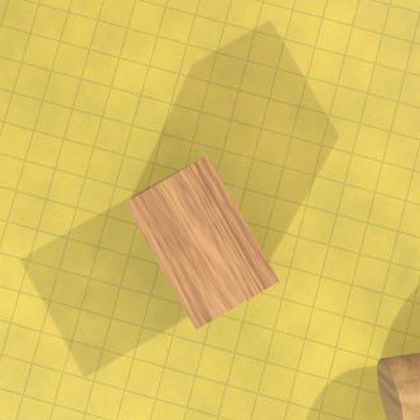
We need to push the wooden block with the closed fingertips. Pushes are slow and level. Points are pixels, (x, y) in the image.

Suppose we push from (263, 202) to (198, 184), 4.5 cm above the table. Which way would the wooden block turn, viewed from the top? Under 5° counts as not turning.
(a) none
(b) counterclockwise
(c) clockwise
b
